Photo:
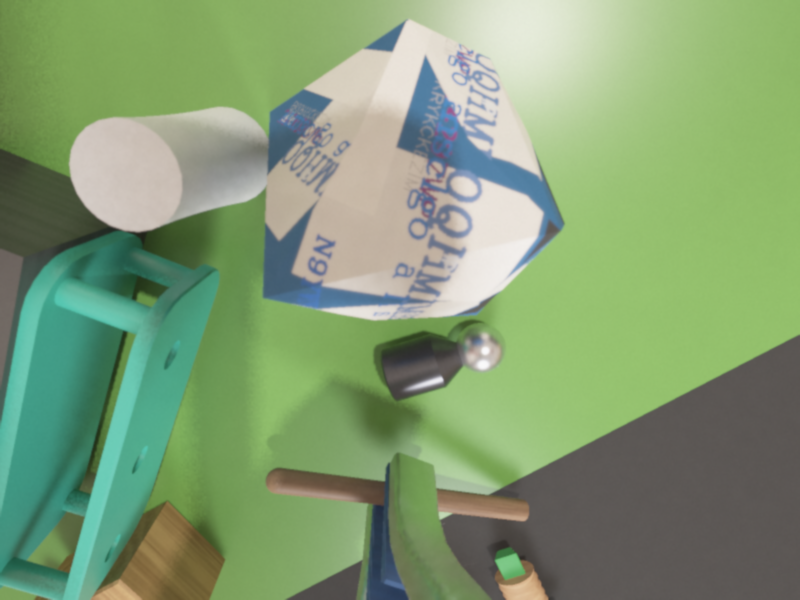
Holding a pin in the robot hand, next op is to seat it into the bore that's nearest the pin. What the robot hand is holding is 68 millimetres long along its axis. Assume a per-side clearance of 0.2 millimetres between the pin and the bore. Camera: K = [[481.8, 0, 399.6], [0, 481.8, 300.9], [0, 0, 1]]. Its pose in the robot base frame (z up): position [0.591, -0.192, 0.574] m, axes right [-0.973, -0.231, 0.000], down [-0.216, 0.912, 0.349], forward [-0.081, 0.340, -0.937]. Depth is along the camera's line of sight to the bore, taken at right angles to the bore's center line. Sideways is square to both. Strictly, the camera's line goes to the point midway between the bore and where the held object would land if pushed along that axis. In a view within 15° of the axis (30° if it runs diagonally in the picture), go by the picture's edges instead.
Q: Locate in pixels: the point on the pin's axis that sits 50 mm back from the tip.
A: (464, 502)

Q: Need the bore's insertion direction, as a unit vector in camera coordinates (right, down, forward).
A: [-0.91, -0.38, -0.14]

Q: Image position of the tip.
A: (266, 478)

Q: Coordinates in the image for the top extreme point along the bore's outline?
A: (147, 445)

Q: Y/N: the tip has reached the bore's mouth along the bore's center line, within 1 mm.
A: no

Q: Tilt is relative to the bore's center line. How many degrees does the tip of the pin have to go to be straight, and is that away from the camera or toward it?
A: 9°, away from the camera

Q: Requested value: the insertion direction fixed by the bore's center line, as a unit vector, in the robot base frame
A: [0.98, -0.18, 0.00]

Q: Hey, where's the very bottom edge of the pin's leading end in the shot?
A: (264, 484)

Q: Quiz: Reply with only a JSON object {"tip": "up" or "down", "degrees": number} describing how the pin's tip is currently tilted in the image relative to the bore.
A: {"tip": "down", "degrees": 11}

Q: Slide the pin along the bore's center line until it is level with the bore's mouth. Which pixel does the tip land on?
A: (151, 439)

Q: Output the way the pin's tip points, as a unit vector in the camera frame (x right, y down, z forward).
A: [-0.90, -0.25, -0.36]

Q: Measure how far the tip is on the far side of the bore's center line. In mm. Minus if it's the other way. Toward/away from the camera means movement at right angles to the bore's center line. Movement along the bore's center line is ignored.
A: 0.6

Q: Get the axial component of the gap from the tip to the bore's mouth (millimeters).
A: 25.0 mm

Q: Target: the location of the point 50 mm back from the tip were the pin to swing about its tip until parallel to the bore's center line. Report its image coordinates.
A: (473, 550)

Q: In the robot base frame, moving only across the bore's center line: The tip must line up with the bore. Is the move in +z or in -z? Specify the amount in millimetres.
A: +z, 3.4 mm

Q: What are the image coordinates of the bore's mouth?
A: (139, 459)
